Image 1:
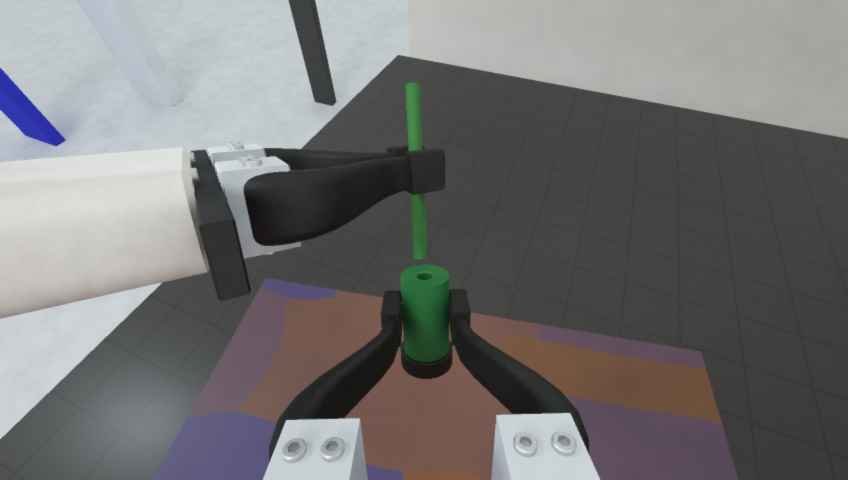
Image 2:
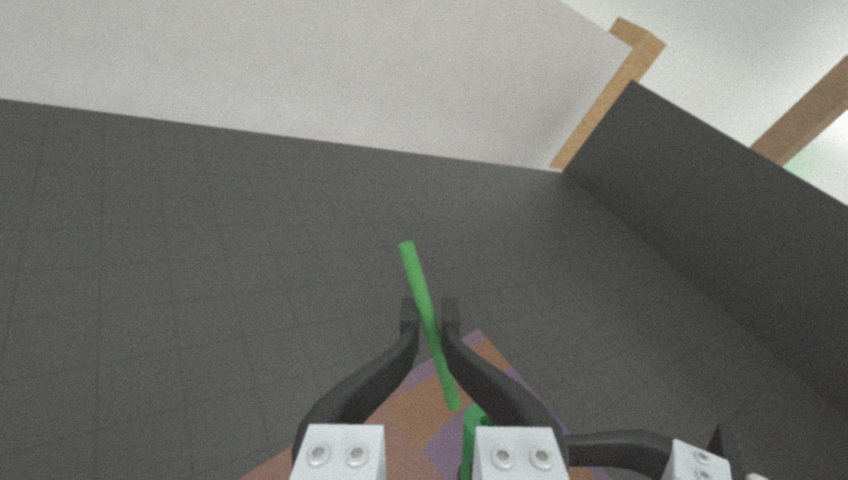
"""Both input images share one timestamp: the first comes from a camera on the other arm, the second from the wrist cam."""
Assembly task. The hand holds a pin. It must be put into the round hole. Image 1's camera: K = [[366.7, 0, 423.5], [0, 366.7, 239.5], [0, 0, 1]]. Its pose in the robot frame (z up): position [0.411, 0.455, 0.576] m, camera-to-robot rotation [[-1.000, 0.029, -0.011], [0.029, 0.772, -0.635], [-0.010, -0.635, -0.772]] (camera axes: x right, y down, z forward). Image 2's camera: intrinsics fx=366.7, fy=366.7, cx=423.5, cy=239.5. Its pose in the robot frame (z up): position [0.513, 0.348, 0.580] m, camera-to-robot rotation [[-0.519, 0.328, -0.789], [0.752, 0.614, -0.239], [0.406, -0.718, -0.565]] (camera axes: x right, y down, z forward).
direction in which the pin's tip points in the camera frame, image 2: [0.27, 0.93, 0.23]
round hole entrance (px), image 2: [487, 420]
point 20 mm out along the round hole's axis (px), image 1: [423, 226]
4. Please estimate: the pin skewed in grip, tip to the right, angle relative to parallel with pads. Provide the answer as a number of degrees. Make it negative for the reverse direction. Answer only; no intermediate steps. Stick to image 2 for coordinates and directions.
16
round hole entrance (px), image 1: [424, 275]
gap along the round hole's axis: 1.0 mm
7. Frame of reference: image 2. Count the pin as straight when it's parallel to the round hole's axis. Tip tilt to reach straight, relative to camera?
6° away from the camera.
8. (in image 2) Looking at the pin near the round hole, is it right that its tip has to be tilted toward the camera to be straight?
No
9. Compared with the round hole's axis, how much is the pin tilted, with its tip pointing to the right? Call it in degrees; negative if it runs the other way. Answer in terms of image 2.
17
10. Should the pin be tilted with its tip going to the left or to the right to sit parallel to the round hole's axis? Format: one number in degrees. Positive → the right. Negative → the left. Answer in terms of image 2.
-17
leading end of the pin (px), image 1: [420, 258]
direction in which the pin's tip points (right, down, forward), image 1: [0.04, 1.00, 0.08]
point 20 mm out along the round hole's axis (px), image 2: [491, 380]
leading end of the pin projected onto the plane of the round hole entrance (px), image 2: [454, 407]
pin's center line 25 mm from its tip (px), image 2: [438, 352]
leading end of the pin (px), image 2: [454, 406]
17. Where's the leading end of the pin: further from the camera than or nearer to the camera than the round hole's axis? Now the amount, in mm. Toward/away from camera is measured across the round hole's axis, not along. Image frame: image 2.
3.7 mm further
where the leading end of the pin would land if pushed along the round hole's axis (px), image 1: [420, 260]
